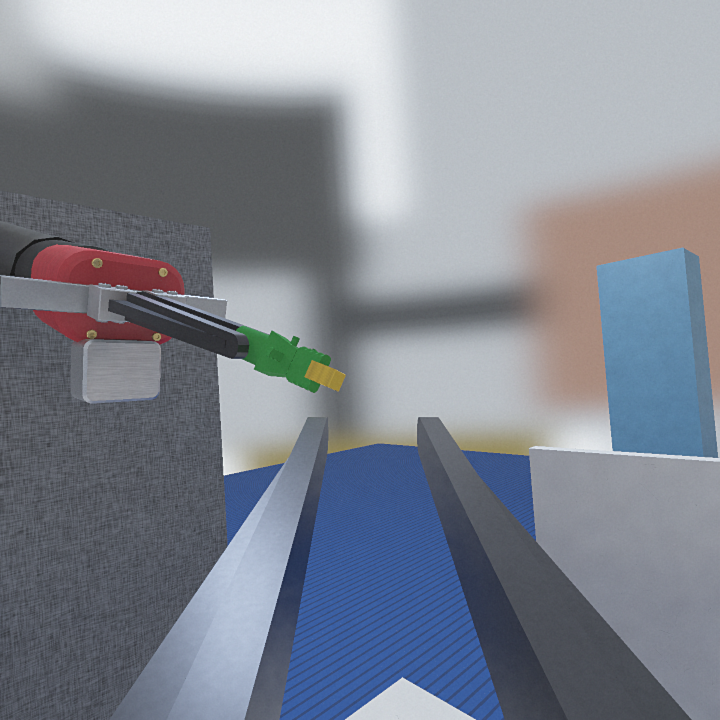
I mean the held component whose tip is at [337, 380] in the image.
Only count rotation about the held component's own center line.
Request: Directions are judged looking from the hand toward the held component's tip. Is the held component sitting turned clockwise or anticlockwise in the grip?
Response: anticlockwise
